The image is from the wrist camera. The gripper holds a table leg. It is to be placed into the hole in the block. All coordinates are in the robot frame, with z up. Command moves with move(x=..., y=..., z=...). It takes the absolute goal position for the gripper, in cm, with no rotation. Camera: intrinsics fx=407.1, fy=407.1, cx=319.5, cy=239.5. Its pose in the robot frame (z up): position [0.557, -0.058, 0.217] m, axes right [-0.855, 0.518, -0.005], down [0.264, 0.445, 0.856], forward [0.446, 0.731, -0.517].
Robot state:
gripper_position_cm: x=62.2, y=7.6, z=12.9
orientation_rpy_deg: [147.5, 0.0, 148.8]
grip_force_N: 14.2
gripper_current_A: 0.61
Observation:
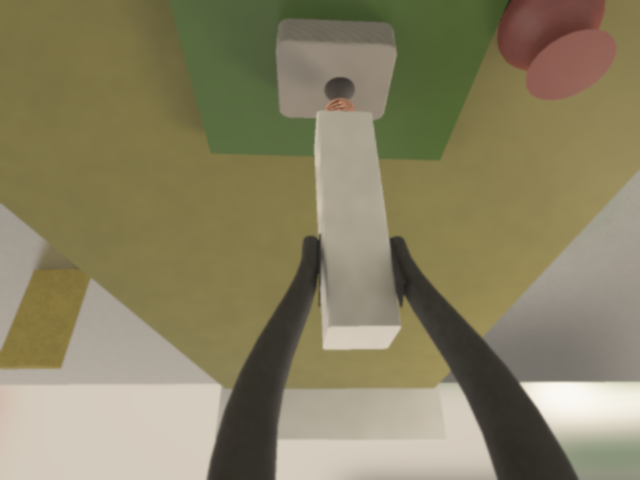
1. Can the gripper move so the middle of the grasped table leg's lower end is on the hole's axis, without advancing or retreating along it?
move(x=62.0, y=7.2, z=12.9)
